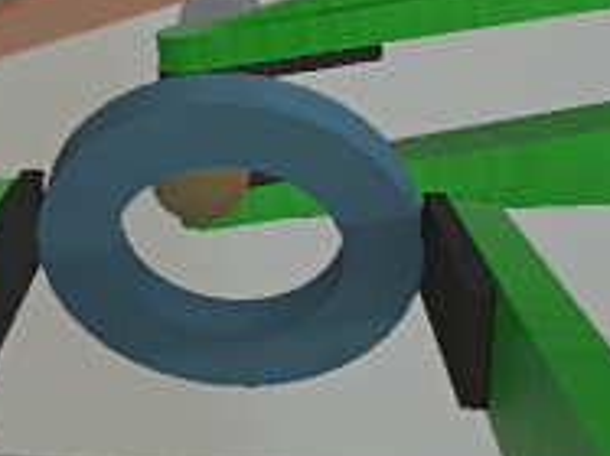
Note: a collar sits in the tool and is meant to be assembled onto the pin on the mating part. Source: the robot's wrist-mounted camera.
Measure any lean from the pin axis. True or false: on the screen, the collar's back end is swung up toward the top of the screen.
False

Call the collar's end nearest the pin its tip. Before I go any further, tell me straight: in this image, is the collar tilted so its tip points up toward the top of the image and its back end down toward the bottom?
Yes

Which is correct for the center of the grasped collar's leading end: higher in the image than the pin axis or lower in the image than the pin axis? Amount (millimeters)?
0 mm

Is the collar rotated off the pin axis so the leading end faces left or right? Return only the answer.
right

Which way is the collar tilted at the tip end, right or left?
Right

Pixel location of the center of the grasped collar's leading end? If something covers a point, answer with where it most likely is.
(232, 219)

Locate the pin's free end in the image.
(199, 173)

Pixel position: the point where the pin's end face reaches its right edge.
(249, 173)

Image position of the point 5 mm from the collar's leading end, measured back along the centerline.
(228, 255)

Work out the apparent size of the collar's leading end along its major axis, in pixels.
375

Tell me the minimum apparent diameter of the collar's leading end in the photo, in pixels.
276

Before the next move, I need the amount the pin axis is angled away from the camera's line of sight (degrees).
15

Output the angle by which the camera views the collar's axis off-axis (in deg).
44

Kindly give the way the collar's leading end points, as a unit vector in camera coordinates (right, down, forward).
[0.08, -0.51, 0.86]

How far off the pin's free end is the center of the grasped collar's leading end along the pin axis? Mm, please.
Can't tell exactly when looking along the axis: roughly 11 to 28 mm. A look from the side would settle it.

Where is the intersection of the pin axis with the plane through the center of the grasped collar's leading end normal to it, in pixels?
(191, 223)

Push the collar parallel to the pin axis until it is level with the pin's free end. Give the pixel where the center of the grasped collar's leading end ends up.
(234, 169)

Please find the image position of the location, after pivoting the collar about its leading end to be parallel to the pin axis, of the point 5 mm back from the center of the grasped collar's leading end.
(231, 234)

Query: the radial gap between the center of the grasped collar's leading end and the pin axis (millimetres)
4
